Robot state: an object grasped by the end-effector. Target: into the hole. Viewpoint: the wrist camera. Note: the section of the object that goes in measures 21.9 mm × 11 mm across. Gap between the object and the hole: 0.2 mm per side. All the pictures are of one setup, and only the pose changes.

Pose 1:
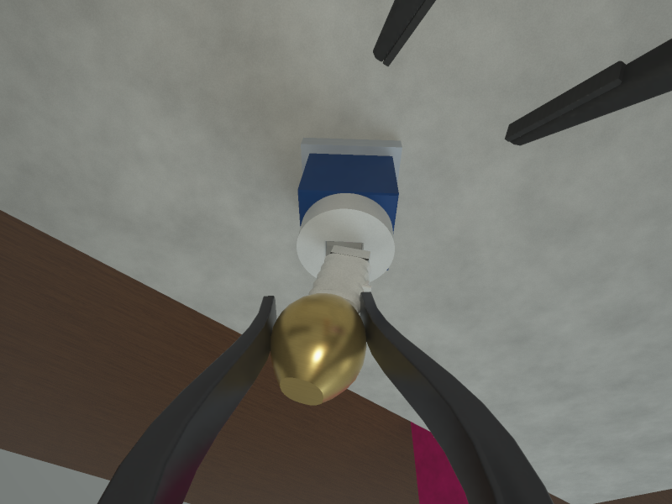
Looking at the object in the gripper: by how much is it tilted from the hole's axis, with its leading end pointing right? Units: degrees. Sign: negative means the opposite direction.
11
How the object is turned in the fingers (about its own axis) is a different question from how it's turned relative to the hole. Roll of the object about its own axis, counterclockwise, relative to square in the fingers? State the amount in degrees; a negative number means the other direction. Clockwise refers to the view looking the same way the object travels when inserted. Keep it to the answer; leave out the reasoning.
-1
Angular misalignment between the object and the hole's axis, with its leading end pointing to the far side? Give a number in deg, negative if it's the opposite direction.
0
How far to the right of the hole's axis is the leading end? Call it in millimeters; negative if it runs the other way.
5.1
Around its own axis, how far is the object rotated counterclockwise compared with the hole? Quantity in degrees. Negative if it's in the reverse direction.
-1
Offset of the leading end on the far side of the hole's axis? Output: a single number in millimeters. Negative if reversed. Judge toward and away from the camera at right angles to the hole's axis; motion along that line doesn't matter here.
-1.4
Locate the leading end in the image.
[351, 255]
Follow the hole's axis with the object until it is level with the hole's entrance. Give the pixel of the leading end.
[352, 249]
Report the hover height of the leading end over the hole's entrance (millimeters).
5.9 mm

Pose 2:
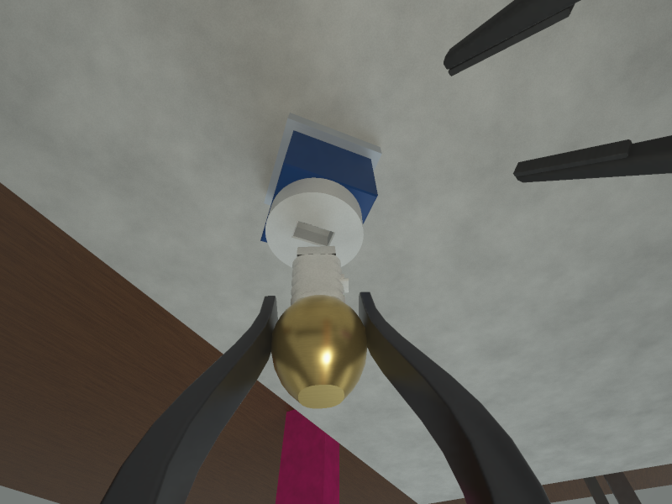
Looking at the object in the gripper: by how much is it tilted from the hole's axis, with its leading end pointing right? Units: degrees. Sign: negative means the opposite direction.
-4
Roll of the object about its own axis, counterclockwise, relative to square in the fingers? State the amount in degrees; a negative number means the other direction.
0
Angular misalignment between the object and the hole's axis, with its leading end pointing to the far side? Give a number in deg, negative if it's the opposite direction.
0
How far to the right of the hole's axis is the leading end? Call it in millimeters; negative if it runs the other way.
2.9
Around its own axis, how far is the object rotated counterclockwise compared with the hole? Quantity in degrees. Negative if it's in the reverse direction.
20
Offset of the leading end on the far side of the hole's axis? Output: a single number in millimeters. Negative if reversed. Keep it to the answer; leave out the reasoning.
5.3
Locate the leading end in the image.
[316, 253]
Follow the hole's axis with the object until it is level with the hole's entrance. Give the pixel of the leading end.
[317, 242]
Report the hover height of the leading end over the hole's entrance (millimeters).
11.1 mm

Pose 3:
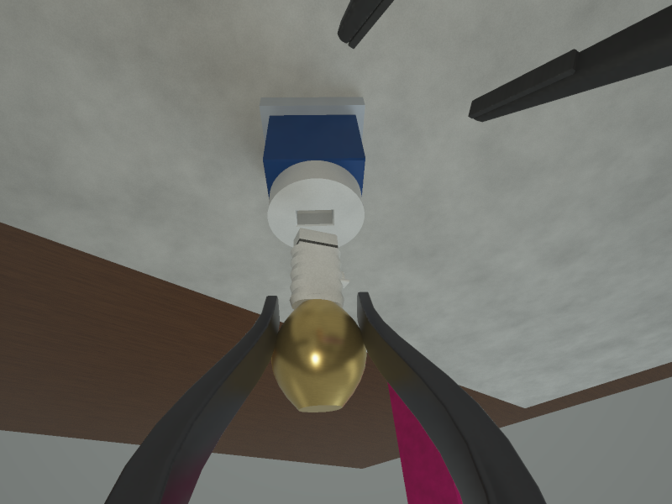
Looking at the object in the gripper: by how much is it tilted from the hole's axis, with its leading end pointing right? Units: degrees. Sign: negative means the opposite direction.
0
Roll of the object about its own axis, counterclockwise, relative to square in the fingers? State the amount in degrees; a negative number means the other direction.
-21
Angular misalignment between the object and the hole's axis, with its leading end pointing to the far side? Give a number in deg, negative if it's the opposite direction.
-10
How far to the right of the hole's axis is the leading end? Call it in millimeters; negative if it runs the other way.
0.0
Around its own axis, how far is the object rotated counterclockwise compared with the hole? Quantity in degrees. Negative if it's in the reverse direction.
-21
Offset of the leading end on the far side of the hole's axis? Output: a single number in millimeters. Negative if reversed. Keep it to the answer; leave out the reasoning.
-5.2
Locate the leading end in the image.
[315, 236]
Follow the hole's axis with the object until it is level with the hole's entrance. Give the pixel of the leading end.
[314, 211]
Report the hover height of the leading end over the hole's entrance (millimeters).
21.4 mm

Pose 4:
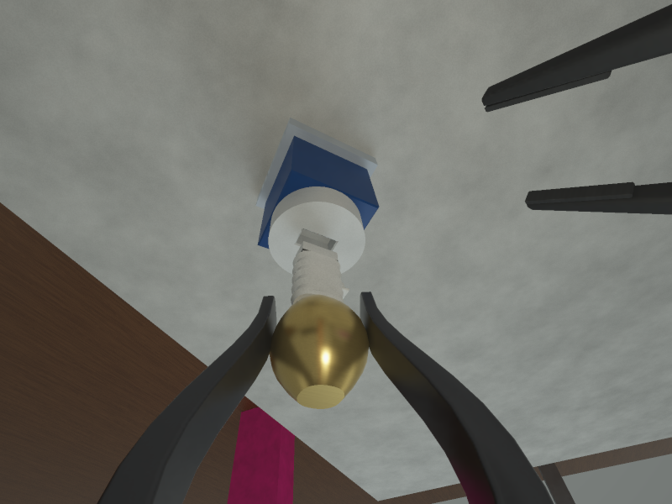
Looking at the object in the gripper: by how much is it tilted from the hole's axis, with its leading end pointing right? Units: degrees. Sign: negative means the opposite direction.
0
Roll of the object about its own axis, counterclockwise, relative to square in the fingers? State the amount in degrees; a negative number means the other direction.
-26
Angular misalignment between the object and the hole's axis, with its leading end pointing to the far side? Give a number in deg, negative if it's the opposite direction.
0
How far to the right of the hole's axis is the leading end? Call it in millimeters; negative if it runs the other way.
0.0
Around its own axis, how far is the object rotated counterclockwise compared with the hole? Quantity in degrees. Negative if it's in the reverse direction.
0
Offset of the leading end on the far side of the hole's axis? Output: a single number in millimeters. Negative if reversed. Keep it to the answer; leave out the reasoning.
0.1
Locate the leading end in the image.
[316, 253]
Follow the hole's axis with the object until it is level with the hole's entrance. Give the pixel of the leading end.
[316, 242]
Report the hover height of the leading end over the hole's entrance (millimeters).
10.1 mm

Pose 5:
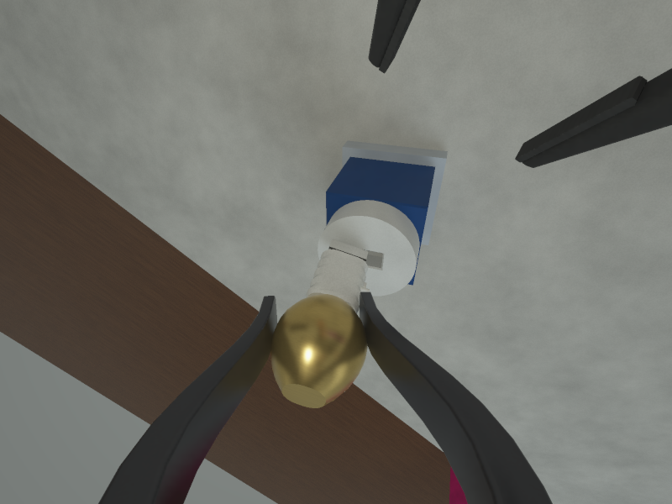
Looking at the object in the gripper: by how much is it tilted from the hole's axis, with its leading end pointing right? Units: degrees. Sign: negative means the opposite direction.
-5
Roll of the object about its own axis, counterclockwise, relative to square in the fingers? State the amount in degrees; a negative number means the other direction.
-14
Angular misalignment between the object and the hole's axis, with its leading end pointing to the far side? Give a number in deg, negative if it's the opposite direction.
-2
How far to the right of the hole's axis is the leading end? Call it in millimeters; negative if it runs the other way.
-10.0
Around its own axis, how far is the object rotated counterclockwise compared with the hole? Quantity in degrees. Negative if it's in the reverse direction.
-16
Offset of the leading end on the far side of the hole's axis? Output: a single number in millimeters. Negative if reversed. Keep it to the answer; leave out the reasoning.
-2.2
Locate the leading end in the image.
[347, 251]
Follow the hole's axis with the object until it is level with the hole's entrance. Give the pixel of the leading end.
[348, 249]
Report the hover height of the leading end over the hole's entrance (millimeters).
2.2 mm

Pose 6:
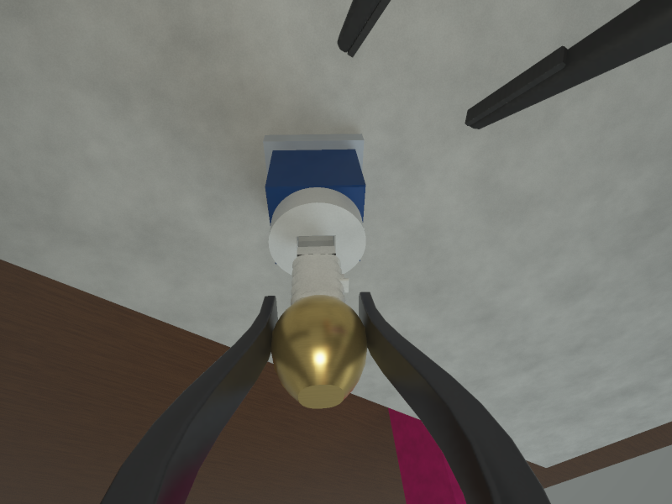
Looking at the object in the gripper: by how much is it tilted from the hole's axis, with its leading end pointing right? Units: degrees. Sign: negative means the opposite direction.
0
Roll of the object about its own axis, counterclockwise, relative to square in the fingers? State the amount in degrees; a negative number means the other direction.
0
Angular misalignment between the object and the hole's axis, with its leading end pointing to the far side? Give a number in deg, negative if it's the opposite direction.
0
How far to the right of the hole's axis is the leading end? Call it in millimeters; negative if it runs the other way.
0.0
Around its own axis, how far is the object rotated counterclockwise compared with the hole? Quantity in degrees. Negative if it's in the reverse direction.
0
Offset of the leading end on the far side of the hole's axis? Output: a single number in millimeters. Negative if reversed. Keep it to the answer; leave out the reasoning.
0.0
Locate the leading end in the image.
[316, 253]
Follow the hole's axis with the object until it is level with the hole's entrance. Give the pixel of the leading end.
[316, 244]
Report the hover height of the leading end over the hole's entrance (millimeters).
8.9 mm

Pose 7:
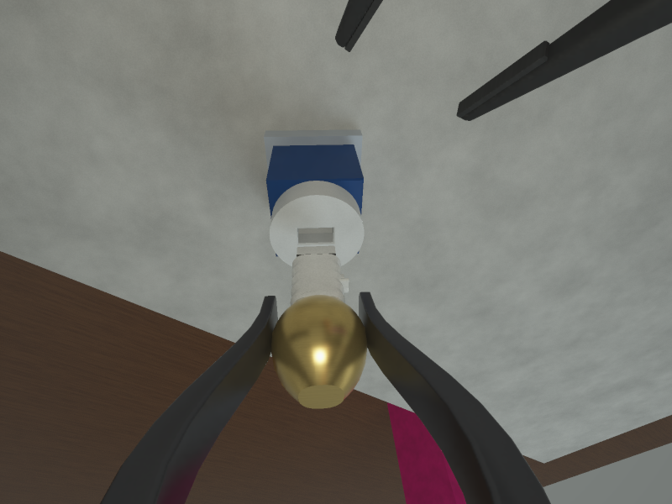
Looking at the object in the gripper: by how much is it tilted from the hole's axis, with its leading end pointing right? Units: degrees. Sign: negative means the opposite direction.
0
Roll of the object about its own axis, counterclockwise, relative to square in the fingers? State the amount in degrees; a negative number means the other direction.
0
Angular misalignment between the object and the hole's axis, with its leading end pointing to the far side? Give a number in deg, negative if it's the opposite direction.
0
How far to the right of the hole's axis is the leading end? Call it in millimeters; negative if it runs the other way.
0.0
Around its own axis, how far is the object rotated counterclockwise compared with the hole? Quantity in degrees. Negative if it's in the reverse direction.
0
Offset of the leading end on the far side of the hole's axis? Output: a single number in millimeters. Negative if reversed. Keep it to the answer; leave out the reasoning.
0.2
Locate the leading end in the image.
[316, 253]
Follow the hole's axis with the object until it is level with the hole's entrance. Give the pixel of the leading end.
[315, 236]
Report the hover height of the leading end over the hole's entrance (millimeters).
17.0 mm

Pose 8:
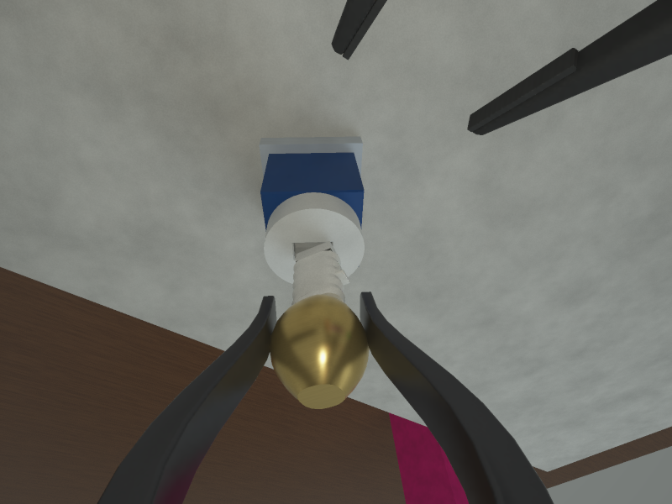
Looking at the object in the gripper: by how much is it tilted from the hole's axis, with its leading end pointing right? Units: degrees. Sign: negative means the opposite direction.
0
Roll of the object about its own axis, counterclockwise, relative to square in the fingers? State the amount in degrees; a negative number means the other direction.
24
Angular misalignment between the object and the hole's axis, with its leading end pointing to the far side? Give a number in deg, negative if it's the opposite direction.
0
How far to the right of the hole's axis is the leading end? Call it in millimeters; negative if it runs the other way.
2.2
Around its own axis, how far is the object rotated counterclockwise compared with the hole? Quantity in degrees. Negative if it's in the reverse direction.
24
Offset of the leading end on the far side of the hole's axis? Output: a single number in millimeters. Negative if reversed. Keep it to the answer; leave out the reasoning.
0.5
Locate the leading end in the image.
[316, 253]
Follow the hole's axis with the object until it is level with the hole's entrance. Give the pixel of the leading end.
[316, 251]
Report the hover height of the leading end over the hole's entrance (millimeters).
1.7 mm
